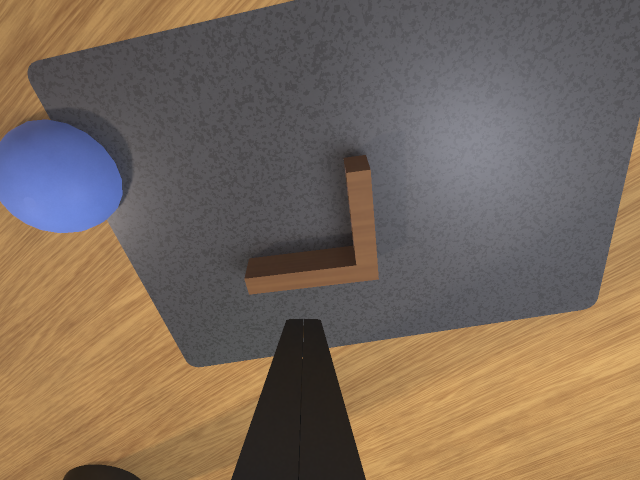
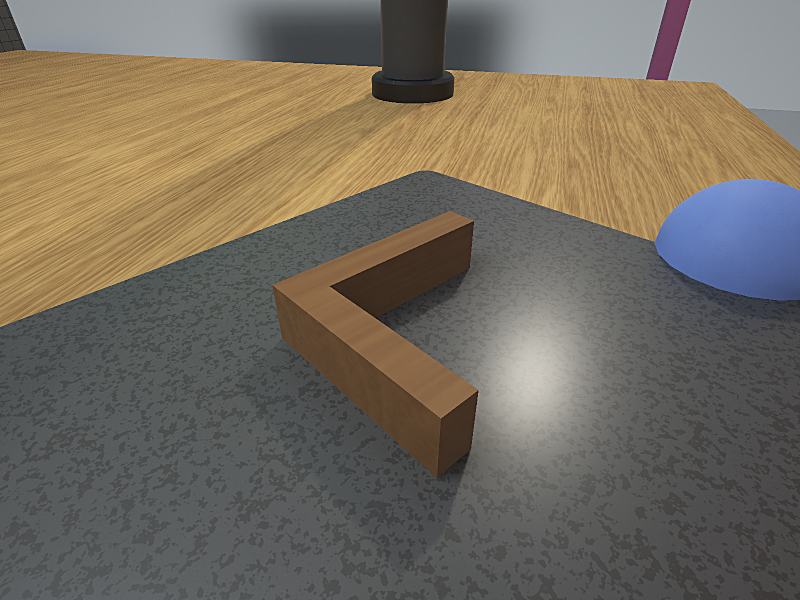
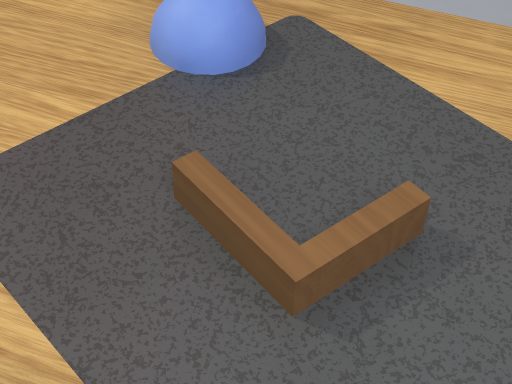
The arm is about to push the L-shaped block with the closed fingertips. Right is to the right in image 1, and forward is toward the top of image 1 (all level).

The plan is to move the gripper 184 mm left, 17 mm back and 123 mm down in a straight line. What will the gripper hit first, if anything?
The dome
